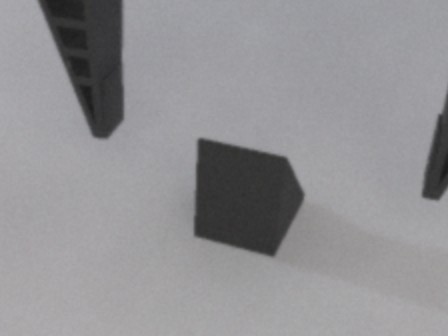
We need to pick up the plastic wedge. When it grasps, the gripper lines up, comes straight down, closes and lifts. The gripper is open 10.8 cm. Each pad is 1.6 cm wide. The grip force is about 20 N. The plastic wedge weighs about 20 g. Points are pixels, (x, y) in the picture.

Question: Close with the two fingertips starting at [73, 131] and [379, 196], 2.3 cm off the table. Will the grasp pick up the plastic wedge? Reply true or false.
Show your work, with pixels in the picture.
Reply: Way in: clear.
The fingers overlap it by 1.2 cm from their tips.
Width at the pads: 2.8 cm
Once gripped, the pads press on it head-on.
Weight: about 20 g
Center of mass: [248, 194], 0.3 cm horizontally from the middle of where it's gripped
The pads can hold that.
Answer: true
